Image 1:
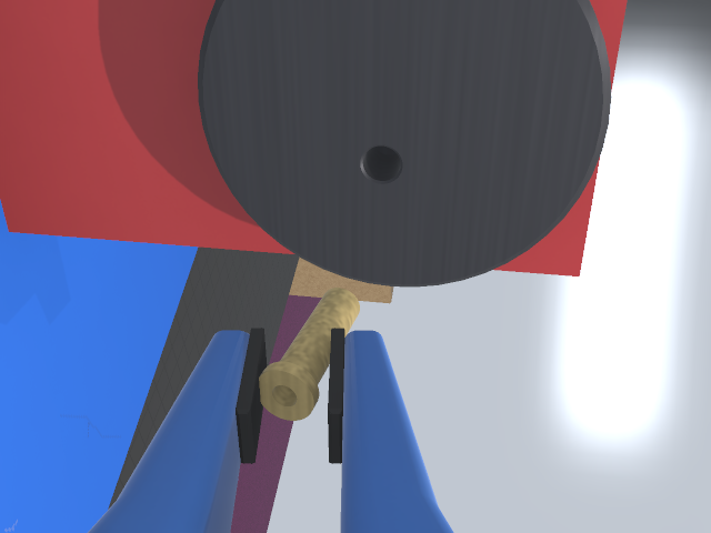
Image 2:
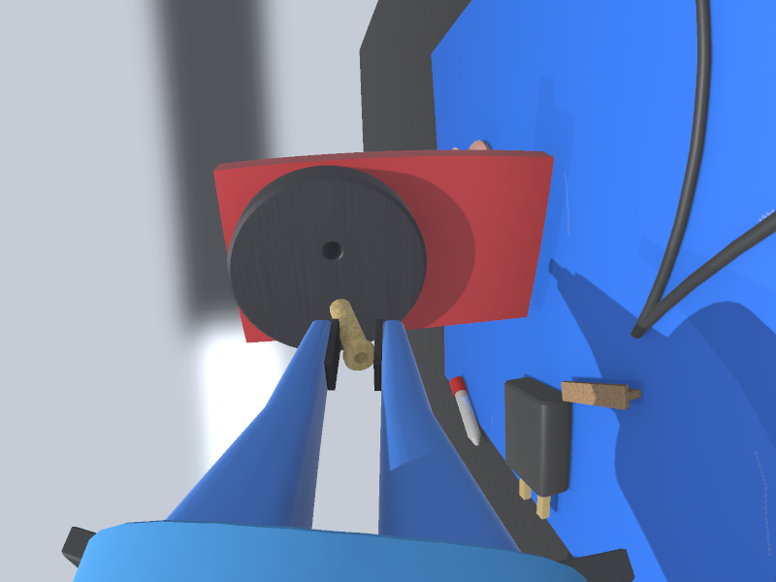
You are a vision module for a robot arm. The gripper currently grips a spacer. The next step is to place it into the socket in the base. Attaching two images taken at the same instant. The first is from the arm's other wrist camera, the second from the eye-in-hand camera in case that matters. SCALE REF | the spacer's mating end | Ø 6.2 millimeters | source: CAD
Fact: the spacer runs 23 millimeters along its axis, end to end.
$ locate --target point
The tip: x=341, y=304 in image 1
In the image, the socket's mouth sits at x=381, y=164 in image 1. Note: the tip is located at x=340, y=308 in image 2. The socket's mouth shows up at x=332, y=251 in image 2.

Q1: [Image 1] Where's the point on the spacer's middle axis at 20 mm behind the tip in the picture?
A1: x=292, y=382
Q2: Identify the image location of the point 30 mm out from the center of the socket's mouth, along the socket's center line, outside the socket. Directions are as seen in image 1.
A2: x=359, y=236
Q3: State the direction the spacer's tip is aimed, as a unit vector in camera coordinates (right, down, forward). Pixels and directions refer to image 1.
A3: [0.31, -0.49, 0.81]
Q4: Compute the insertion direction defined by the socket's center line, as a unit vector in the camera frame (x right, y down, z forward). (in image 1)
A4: [0.15, -0.51, 0.85]
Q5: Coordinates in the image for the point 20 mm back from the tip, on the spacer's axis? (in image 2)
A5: x=358, y=350
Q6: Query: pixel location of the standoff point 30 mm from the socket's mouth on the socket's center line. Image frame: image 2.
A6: x=336, y=292
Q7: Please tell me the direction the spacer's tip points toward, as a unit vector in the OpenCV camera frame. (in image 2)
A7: [-0.31, -0.49, 0.81]
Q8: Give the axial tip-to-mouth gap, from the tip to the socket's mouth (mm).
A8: 45.1 mm
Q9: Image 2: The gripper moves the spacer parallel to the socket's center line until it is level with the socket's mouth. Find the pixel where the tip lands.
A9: x=333, y=241
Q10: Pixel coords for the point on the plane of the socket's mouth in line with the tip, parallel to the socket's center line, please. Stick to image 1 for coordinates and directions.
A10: x=378, y=182
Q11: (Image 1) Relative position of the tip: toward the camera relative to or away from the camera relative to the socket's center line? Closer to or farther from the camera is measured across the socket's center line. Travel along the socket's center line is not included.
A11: Away
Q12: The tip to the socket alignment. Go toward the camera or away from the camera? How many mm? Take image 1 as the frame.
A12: Toward, 4.1 mm
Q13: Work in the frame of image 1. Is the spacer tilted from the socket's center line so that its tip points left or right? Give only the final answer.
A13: Right
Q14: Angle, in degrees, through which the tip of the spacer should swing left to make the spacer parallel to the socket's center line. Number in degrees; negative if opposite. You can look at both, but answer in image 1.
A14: 9
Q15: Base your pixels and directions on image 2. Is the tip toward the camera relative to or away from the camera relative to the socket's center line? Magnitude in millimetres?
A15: Toward, 4.0 mm
